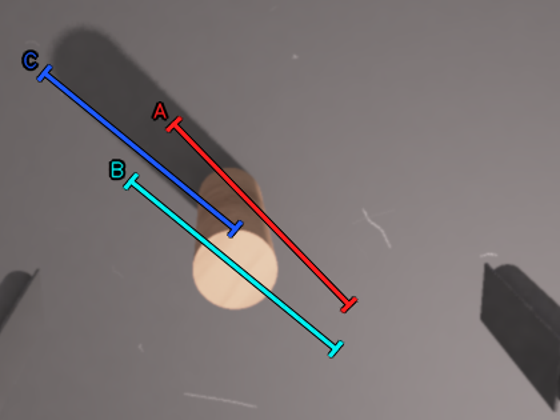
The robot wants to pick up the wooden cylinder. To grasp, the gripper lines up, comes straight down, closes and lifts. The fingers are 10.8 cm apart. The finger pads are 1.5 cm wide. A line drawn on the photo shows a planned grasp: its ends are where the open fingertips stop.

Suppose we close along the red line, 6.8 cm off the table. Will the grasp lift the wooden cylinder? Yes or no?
No
